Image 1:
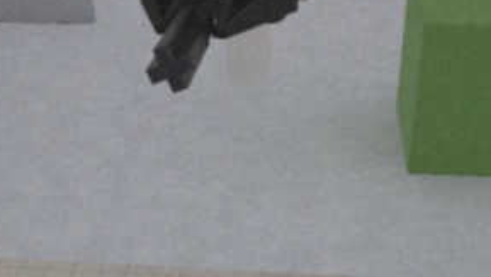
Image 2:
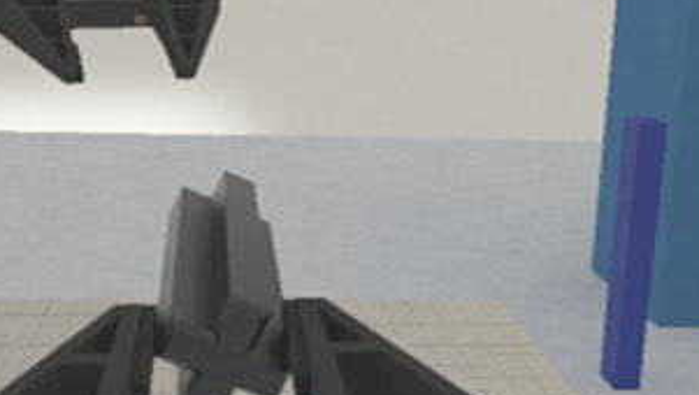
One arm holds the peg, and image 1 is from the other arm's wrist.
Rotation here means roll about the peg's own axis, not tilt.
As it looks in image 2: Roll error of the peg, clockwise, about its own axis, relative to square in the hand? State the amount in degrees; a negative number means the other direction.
25
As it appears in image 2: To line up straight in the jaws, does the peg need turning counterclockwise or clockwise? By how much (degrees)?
25° counterclockwise
